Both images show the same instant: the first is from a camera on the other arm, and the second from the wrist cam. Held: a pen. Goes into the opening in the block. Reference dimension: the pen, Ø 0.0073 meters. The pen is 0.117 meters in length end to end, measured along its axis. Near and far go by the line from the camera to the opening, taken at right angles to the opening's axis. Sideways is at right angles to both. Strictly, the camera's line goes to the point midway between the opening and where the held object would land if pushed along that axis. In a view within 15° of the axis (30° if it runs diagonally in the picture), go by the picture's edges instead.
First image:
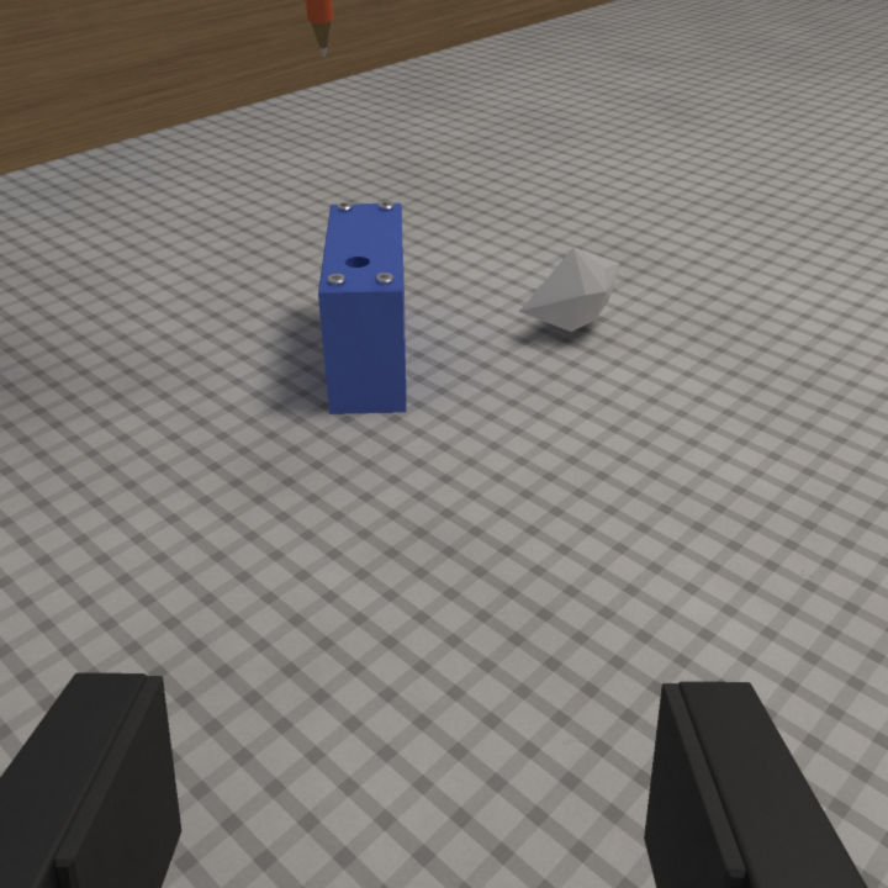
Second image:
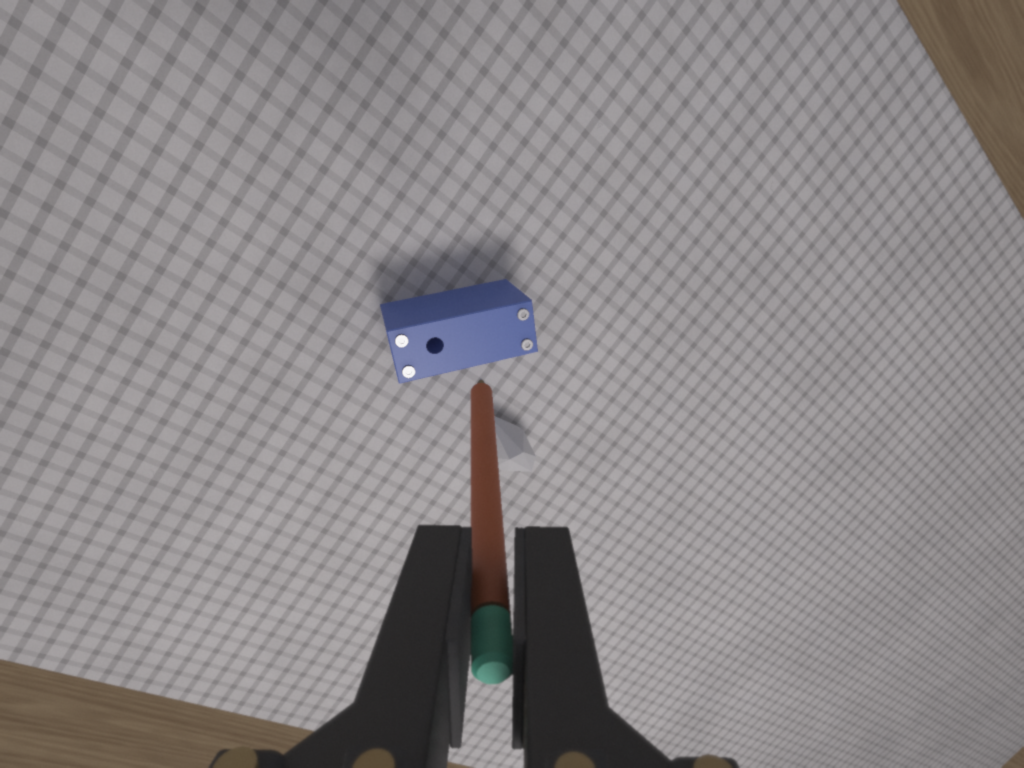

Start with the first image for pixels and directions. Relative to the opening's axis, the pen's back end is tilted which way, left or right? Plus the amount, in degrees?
1 deg left
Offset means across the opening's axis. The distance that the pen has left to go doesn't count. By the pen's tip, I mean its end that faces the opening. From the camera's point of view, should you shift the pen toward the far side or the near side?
The near side
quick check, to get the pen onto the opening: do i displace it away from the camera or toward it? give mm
toward the camera, 8.8 mm
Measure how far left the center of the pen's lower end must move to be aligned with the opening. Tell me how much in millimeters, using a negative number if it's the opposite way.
-5.7
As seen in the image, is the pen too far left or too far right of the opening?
Too far left
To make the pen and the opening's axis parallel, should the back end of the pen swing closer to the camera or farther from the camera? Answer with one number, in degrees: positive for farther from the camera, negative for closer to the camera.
12
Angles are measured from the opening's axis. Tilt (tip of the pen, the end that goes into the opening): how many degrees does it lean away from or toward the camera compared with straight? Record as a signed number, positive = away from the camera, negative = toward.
12°
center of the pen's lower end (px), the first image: (324, 55)
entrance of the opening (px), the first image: (357, 262)
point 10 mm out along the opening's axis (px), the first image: (355, 233)
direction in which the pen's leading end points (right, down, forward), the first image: [0.00, 0.65, 0.76]
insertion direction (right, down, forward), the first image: [0.00, 0.80, 0.61]
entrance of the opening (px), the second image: (434, 345)
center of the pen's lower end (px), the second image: (480, 379)
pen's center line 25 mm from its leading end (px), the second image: (482, 411)
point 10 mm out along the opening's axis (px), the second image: (438, 352)
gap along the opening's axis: 61.4 mm
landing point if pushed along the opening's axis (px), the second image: (450, 328)
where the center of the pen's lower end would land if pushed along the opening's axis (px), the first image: (339, 251)
